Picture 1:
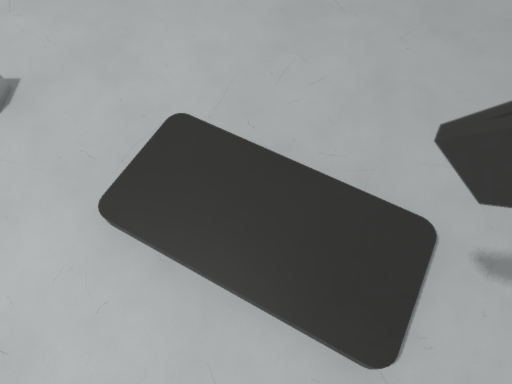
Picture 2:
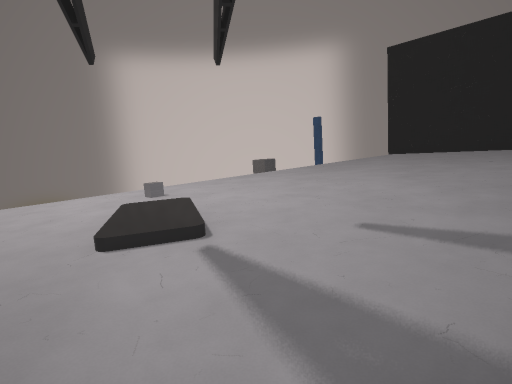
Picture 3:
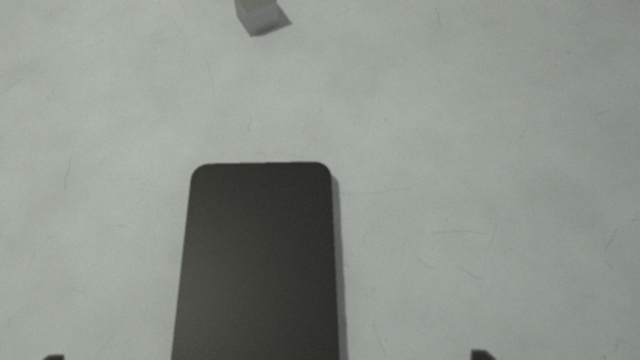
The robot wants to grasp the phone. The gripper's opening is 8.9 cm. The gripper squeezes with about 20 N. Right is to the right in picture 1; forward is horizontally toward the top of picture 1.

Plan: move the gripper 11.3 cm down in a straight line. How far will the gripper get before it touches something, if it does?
All the way
